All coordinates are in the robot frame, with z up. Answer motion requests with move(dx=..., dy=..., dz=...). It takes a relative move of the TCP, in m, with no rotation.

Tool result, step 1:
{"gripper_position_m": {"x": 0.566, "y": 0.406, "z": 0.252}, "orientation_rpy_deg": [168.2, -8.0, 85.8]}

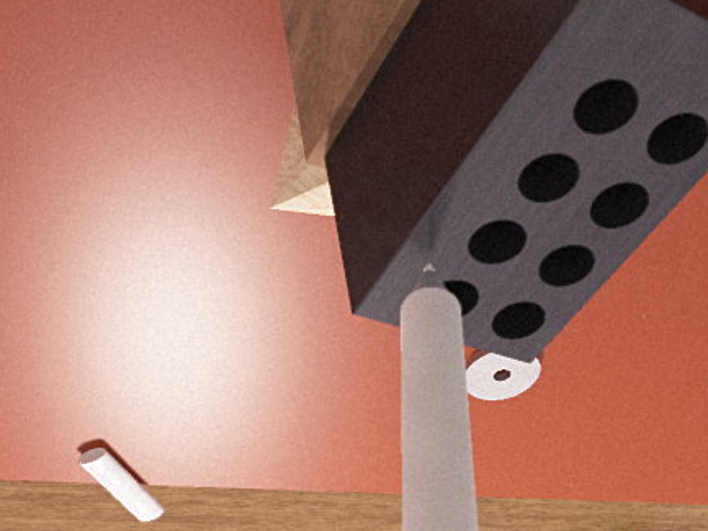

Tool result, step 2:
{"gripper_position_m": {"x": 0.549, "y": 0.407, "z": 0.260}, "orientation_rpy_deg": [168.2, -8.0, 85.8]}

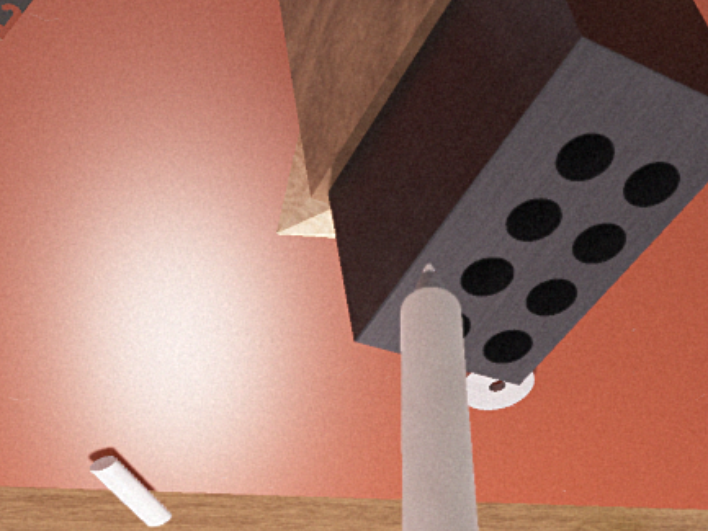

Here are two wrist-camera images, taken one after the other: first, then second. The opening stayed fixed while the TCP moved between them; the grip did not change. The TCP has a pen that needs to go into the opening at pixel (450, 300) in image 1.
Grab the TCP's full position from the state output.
{"x": 0.549, "y": 0.407, "z": 0.260}
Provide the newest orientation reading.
[168.2, -8.0, 85.8]
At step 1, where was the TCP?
{"x": 0.566, "y": 0.406, "z": 0.252}
